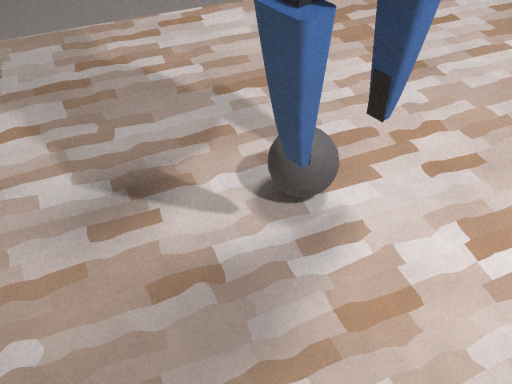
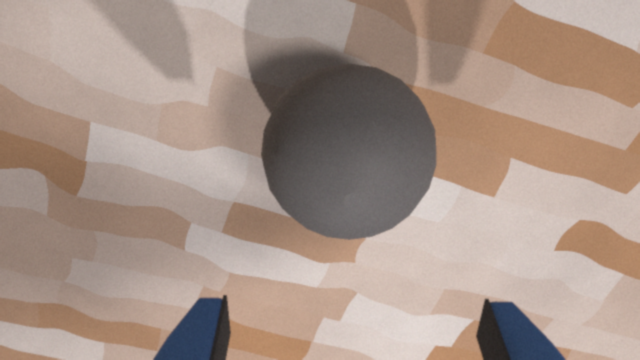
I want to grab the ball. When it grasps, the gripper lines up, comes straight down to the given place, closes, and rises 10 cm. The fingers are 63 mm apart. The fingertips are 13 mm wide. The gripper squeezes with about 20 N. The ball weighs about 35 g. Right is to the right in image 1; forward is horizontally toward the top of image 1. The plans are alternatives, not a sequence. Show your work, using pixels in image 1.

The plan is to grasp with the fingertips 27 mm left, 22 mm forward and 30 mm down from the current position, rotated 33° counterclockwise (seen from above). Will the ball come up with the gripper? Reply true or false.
Open fingertips: (278, 183) and (301, 127)
Their height above the table: 29 mm
Way in: clear.
The fingers overlap it by 19 mm from their tips.
Width at the pads: 45 mm
Once gripped, the pads press on it about 15° from head-on.
Weight: about 35 g
Center of mass: (303, 161), 9 mm horizontally from the middle of where it's gripped
The pads can hold that.
Answer: true

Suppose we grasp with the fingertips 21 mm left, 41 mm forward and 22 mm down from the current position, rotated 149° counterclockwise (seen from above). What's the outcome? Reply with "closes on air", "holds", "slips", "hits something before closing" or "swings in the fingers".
Open fingertips: (253, 131) and (342, 123)
Their height above the table: 37 mm
Way in: clear.
The fingers overlap it by 7 mm from their tips.
They meet a corner or a slope.
That's too steep for friction to hold.
Answer: slips

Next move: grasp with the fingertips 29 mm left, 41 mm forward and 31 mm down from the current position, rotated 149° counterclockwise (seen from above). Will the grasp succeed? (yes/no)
Open fingertips: (242, 141) and (330, 133)
Their height above the table: 28 mm
Way in: clear.
The fingers overlap it by 15 mm from their tips.
They meet a corner or a slope.
That's too steep for friction to hold.
Answer: no

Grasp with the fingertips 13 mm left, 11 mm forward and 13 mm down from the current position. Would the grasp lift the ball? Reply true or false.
Open fingertips: (278, 164) and (349, 125)
Their height above the table: 45 mm
Way in: clear.
The fingers overlap it by 2 mm from their tips.
They meet a corner or a slope.
That's too steep for friction to hold.
Answer: false

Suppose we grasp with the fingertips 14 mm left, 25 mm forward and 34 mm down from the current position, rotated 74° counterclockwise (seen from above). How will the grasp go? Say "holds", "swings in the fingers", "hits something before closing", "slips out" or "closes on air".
Open fingertips: (288, 131) and (332, 184)
Their height above the table: 25 mm
Way in: clear.
The fingers overlap it by 23 mm from their tips.
Width at the pads: 47 mm
Once gripped, the pads press on it about 10° from head-on.
Weight: about 35 g
Center of mass: (303, 161), 6 mm horizontally from the middle of where it's gripped
The pads can hold that.
Answer: holds

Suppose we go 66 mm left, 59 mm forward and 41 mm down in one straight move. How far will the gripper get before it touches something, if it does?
Path of the gripper's tip: (339, 137) to (235, 133)
Height above the table: 59 mm to 18 mm
Nothing is in the way.
Answer: All the way
